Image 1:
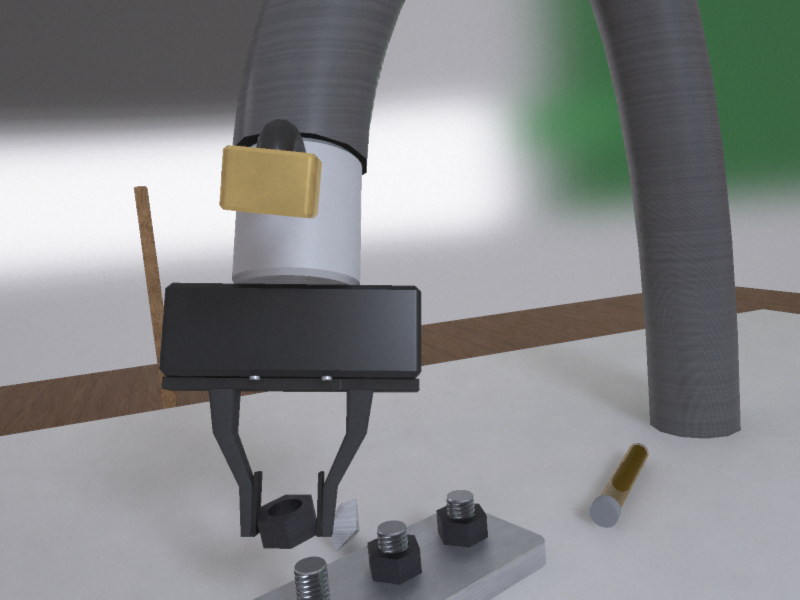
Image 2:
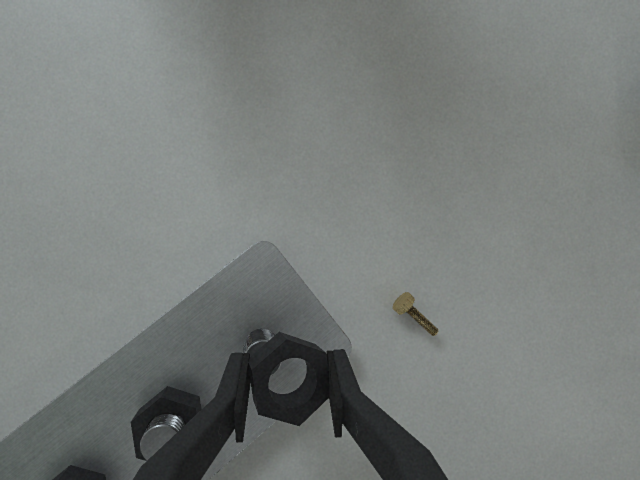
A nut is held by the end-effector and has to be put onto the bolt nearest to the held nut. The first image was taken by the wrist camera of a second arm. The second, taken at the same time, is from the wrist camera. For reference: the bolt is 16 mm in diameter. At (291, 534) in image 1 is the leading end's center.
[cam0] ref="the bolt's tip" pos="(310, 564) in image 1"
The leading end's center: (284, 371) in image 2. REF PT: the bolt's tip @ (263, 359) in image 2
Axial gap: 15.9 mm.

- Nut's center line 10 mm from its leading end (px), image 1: (286, 514)
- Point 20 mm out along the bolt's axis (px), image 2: (265, 375)

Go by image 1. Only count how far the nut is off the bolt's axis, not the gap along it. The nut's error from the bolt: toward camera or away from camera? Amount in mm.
Away from camera, 1 mm.

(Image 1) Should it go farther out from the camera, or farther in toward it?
Farther in toward the camera, 1 mm.
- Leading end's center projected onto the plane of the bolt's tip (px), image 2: (281, 359)

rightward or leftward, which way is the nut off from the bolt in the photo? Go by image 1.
leftward

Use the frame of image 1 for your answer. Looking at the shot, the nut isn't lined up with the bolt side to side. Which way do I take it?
Right
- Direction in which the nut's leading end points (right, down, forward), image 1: [0.19, 0.97, 0.15]
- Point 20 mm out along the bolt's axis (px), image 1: (305, 524)

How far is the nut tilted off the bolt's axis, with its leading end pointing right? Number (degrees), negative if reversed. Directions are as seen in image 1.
6

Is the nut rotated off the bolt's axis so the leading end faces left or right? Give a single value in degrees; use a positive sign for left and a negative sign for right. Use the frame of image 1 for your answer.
-6
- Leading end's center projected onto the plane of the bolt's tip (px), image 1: (294, 565)
